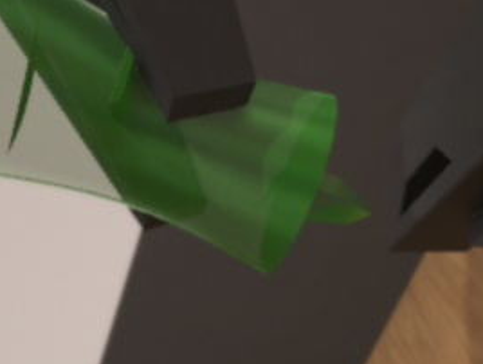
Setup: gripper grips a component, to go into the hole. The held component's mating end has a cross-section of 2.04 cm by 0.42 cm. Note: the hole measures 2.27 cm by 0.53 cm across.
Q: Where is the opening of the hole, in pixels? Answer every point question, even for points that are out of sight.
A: (420, 179)

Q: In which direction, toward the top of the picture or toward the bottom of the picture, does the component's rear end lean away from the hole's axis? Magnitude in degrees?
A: up, 19°

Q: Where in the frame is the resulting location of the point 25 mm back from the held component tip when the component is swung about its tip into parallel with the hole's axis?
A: (221, 212)

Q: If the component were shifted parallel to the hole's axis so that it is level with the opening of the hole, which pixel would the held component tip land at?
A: (424, 214)

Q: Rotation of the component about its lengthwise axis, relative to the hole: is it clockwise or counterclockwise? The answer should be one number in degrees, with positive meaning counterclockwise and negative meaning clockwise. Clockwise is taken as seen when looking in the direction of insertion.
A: -12

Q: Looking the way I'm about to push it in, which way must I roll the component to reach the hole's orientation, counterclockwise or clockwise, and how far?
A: Counterclockwise, 12°.

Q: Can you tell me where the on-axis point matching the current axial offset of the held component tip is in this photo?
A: (358, 178)

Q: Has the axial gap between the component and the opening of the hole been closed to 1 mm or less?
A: no

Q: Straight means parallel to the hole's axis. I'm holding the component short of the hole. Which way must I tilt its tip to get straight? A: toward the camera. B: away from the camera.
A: A

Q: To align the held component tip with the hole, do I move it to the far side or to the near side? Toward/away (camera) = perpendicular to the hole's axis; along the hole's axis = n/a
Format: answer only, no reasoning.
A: far side

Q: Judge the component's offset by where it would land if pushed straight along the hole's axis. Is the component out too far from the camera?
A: No

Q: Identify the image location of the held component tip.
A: (361, 213)
